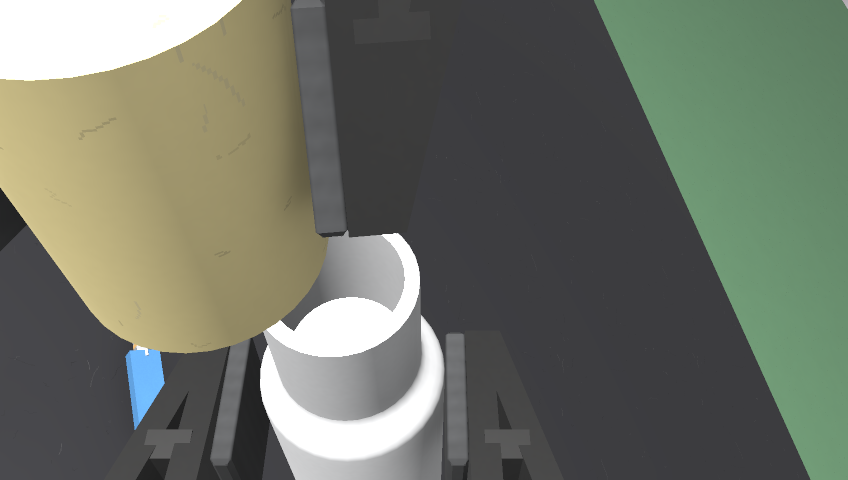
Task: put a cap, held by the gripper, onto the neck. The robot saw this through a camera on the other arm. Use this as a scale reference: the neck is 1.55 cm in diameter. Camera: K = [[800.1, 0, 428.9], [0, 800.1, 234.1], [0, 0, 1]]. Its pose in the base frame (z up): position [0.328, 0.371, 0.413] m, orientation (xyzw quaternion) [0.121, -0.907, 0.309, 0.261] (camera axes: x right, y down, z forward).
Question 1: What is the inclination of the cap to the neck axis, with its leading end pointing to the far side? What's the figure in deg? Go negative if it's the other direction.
1
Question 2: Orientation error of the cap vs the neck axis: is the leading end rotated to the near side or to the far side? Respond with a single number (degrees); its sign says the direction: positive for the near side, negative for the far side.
-1
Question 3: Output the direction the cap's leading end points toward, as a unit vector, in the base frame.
[-0.53, -0.09, -0.84]
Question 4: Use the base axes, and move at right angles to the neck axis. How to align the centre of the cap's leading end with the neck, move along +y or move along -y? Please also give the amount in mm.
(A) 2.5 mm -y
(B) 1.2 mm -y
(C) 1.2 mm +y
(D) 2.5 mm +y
A
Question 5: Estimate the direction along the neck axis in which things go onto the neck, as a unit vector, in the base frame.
[-0.54, -0.07, -0.84]
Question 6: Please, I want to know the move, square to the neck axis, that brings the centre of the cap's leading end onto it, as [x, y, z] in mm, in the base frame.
[-7.9, -2.5, 5.3]
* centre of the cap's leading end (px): x=204, y=241
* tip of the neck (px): x=335, y=279
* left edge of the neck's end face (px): x=253, y=303
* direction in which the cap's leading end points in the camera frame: [-0.01, 0.55, 0.84]
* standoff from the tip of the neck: 9.2 mm
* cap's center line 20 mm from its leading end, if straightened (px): x=128, y=56
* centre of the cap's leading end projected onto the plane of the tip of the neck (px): x=228, y=297
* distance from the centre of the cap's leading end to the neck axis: 9.9 mm
